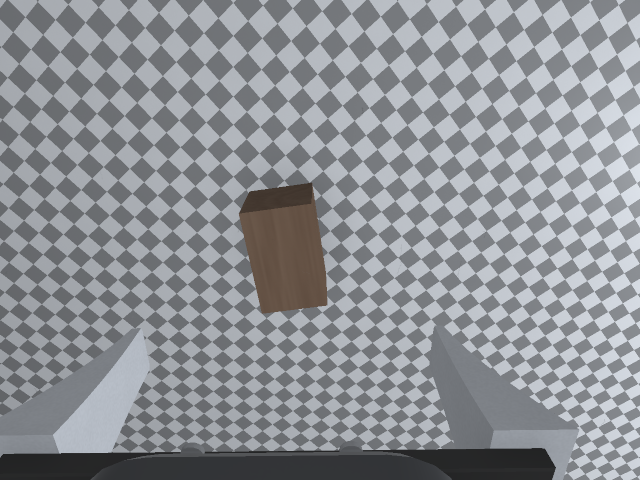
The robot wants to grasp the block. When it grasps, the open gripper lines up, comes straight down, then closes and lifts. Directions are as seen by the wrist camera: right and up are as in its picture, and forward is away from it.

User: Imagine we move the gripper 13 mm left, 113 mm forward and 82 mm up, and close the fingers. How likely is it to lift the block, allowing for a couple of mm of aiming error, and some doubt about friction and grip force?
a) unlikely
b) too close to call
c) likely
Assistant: a

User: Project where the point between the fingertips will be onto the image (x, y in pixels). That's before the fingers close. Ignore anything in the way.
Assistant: (280, 167)

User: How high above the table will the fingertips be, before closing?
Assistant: 24 mm

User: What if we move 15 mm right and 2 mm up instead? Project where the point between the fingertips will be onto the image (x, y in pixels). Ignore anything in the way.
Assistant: (332, 340)

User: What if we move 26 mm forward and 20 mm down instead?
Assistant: (293, 378)

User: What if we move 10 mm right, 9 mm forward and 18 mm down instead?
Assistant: (316, 388)

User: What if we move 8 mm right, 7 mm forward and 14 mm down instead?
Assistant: (311, 378)

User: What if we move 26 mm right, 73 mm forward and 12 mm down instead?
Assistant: (348, 333)

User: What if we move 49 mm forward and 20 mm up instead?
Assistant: (296, 277)

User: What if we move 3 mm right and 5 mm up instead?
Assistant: (298, 331)
